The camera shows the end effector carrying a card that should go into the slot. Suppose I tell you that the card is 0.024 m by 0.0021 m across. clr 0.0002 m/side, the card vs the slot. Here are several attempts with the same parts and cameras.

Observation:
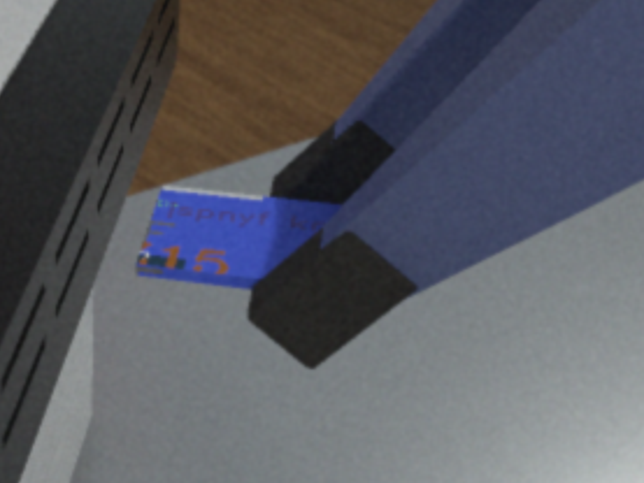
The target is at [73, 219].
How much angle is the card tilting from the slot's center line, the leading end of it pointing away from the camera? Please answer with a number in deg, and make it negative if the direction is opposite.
0

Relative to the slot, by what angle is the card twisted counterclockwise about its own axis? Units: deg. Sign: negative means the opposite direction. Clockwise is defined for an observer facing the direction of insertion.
0

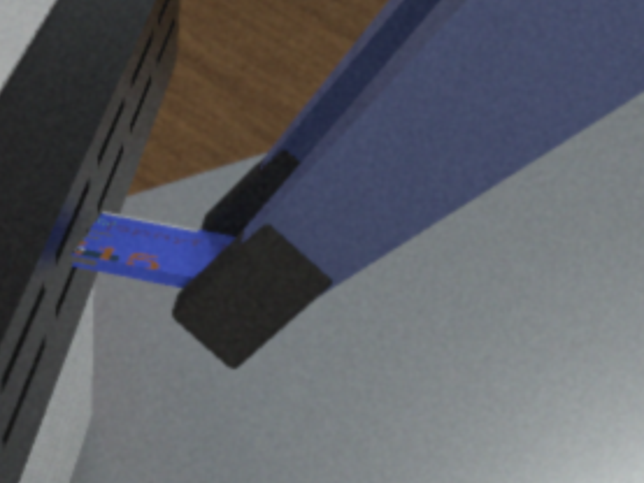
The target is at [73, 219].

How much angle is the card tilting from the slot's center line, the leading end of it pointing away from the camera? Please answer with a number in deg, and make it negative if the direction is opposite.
-1

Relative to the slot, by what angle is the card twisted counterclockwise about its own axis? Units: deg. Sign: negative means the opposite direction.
-14

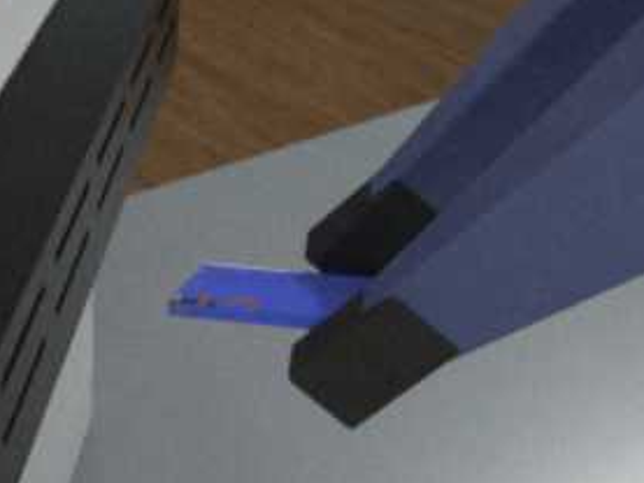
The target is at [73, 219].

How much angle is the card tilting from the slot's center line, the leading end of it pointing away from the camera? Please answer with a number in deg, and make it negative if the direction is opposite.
8

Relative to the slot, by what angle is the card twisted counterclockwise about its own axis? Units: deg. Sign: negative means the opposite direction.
-17

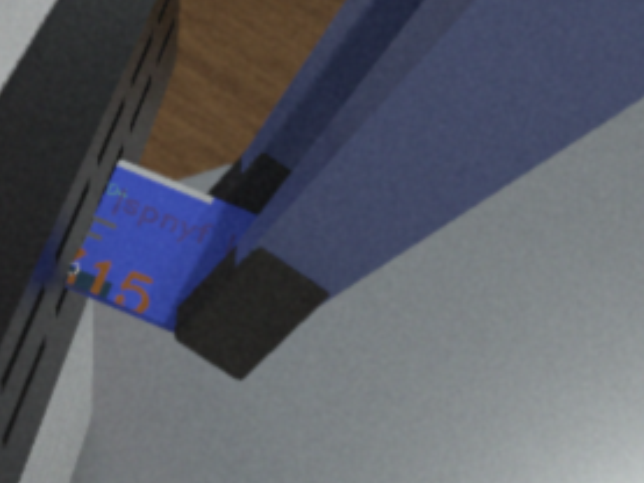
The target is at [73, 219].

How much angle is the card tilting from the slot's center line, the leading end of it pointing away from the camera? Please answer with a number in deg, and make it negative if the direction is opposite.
-6

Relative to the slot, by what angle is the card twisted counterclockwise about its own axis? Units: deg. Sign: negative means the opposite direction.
28
